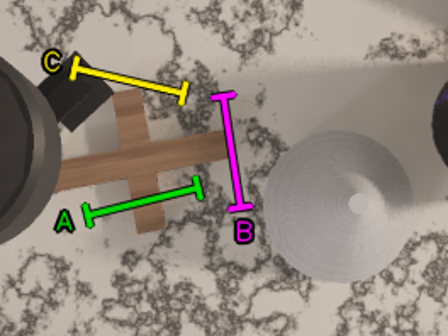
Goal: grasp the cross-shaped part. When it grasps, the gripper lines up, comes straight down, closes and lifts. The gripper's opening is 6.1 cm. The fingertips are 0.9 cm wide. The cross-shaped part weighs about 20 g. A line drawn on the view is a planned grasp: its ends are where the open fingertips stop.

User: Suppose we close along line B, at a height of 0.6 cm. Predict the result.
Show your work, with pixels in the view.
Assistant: Open fingertips: (223, 96) and (240, 207)
Way in: clear.
The fingers overlap it by 0.7 cm from their tips.
Width at the pads: 1.5 cm
Once gripped, the pads press on it head-on.
Weight: about 20 g
Center of mass: (139, 161), 4.9 cm horizontally from the middle of where it's gripped
The pads can hold that.
Answer: It's held firmly, and lifts cleanly.
